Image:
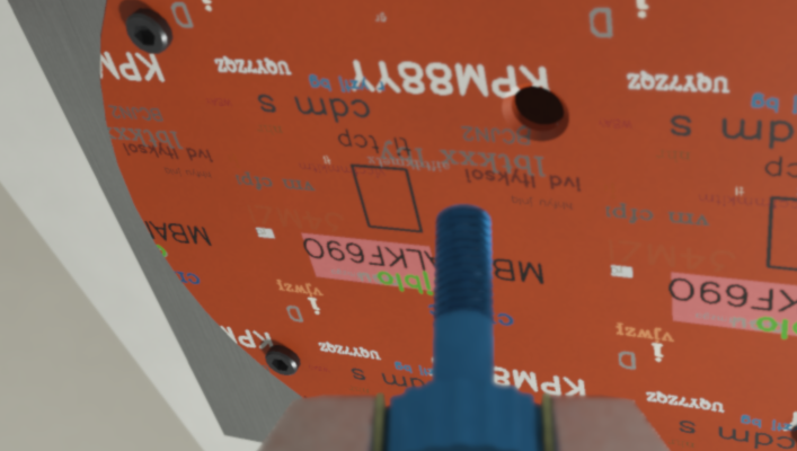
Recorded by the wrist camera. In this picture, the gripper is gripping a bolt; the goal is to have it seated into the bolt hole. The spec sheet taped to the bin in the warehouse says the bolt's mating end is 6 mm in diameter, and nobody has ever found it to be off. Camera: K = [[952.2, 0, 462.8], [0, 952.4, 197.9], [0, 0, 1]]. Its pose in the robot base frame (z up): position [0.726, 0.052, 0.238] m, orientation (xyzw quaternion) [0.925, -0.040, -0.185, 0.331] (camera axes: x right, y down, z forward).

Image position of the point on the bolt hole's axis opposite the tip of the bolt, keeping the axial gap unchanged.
(469, 254)
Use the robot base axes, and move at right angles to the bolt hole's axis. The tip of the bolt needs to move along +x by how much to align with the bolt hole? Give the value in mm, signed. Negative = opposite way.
-0.3
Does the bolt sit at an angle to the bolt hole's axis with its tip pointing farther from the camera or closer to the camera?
closer
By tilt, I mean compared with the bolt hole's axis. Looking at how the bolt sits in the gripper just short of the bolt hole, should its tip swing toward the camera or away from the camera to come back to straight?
Its tip should swing 7° away from the camera.
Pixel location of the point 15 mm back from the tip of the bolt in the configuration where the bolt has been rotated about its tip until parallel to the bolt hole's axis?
(413, 321)
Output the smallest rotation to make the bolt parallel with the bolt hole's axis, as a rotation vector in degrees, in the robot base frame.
[-16, -15, 0]
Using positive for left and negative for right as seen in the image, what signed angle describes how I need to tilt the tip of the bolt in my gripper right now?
-21°
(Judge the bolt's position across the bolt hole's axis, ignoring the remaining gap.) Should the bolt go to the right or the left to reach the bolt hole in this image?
The right
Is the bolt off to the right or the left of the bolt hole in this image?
The left
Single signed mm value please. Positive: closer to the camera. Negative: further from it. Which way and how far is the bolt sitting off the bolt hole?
4.5
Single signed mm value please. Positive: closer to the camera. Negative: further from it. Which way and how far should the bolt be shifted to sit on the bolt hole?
-4.5
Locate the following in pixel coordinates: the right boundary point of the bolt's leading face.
(489, 223)
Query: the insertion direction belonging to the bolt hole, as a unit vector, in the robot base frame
[0.00, 0.00, -1.00]
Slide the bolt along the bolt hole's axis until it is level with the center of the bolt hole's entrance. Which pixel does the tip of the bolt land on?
(531, 80)
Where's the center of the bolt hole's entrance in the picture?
(535, 113)
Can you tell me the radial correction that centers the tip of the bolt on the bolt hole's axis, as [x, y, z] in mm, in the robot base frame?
[-0.3, -5.0, 0.0]
